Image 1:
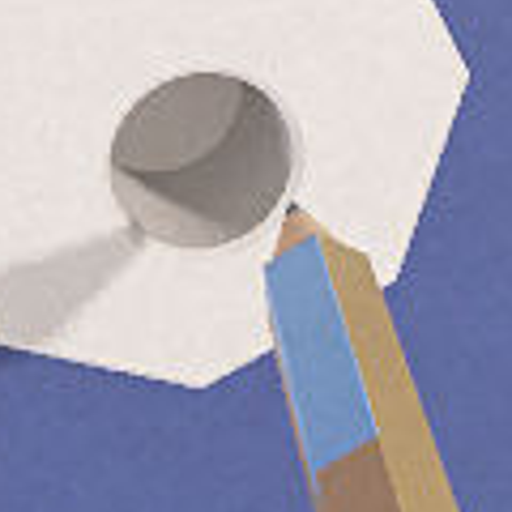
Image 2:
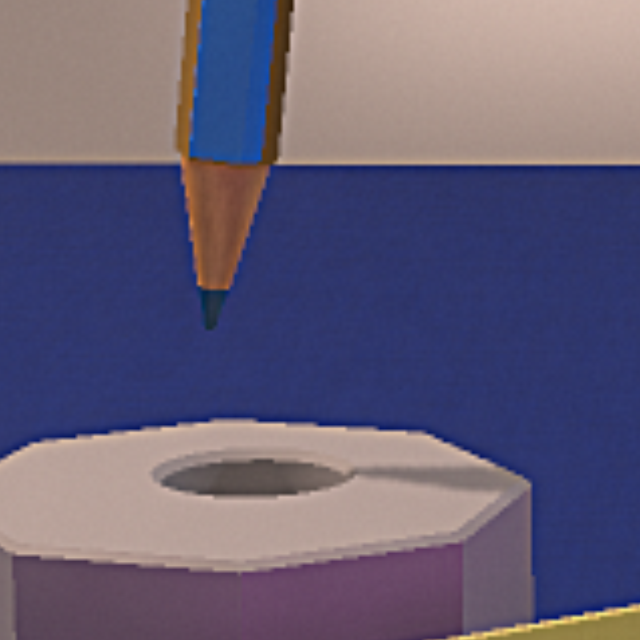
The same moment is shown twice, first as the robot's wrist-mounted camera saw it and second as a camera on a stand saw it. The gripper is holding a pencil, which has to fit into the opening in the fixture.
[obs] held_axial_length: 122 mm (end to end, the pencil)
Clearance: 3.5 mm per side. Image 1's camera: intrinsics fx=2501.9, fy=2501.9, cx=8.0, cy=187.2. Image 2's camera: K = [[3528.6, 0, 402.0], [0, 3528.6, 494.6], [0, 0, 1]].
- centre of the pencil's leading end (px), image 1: [293, 206]
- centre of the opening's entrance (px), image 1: [202, 165]
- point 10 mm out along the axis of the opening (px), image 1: [226, 205]
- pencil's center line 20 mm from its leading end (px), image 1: [324, 312]
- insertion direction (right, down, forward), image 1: [-0.13, -0.34, 0.93]
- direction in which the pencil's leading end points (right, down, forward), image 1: [-0.01, -0.39, 0.92]
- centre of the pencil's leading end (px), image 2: [209, 328]
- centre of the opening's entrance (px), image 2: [254, 472]
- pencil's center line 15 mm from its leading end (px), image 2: [225, 162]
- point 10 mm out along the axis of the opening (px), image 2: [251, 361]
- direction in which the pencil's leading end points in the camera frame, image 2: [-0.11, 0.95, 0.29]
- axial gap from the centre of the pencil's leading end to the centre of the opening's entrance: 0.012 m
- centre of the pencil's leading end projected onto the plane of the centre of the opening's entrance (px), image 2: [213, 463]
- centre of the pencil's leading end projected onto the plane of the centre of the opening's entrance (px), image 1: [260, 158]
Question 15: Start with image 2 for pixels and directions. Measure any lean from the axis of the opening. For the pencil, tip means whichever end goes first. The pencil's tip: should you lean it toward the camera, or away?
toward
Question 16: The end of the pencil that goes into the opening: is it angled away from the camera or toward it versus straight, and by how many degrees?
Away from the camera, 3.1°
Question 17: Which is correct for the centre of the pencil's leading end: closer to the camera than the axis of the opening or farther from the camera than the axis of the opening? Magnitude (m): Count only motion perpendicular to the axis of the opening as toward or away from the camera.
0.004 m farther
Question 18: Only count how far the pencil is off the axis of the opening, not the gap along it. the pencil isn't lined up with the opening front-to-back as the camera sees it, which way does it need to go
forward, toward the camera
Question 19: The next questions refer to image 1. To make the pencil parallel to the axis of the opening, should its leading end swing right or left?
left
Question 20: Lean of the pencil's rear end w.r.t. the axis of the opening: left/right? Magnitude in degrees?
6.5° left
